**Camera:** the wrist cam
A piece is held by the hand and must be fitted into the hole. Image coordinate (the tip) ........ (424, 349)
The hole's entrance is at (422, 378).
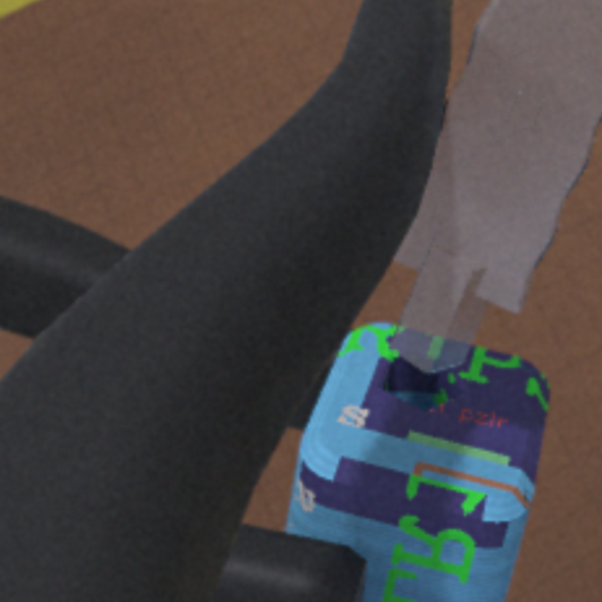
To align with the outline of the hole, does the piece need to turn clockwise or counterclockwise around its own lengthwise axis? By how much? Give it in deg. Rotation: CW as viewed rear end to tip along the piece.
counterclockwise, 2°

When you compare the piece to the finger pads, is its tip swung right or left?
left

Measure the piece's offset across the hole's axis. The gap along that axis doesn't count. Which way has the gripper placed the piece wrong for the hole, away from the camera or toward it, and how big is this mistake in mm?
Toward the camera, 10.0 mm.

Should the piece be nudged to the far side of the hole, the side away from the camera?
Yes

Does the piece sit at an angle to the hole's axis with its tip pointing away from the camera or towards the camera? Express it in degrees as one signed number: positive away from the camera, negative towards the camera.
-5

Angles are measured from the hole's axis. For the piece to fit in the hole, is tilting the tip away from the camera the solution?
Yes

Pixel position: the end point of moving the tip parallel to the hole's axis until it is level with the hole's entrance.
(403, 444)

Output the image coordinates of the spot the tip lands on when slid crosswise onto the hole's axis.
(442, 287)
